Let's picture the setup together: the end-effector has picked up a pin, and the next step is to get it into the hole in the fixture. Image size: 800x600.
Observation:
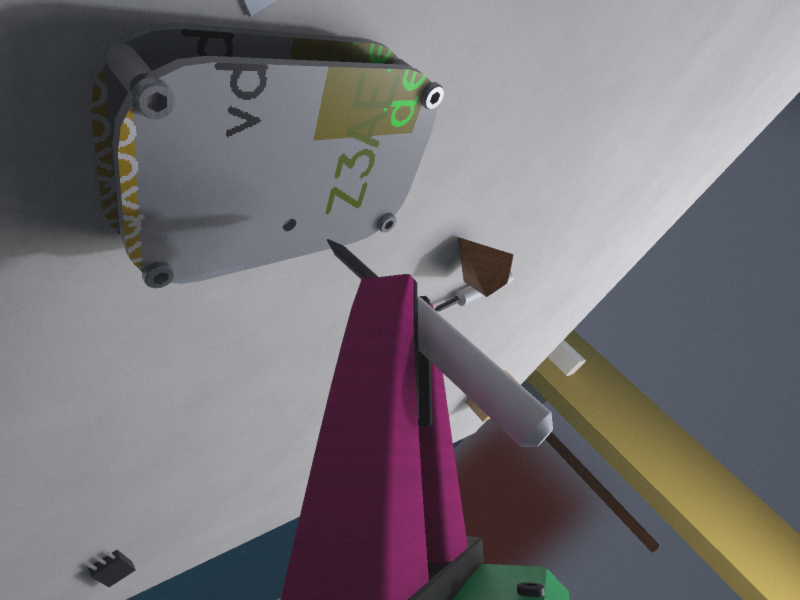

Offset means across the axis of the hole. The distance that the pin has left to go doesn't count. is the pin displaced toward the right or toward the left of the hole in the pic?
toward the right
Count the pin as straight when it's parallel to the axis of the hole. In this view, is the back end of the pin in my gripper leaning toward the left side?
No
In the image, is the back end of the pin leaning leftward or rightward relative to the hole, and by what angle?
Rightward, 5°
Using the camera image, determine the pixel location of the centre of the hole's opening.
(289, 225)
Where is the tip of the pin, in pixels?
(327, 239)
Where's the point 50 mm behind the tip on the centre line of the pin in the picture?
(497, 394)
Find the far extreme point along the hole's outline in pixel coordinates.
(293, 228)
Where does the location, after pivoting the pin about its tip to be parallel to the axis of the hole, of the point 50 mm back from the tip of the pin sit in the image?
(481, 410)
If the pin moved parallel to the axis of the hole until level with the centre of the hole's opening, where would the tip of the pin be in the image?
(301, 210)
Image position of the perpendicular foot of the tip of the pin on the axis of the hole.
(314, 254)
